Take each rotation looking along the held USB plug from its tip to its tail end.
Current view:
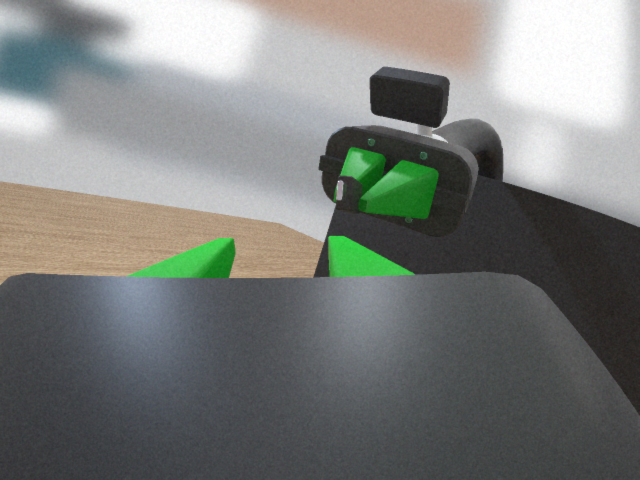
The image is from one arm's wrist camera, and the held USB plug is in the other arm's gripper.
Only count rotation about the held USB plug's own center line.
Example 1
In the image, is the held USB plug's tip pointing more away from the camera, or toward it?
Toward
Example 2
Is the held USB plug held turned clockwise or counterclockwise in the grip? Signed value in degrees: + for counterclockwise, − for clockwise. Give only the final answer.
13
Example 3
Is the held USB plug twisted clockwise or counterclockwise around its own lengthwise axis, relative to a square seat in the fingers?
Counterclockwise
